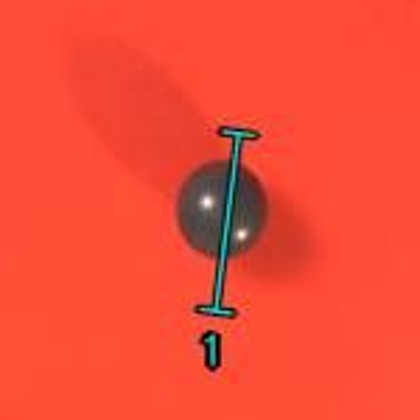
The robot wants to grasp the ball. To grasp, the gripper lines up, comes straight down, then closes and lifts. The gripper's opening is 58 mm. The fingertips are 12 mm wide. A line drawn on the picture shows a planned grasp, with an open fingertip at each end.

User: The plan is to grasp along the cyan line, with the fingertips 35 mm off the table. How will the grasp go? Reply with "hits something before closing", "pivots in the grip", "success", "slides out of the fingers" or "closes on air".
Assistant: closes on air
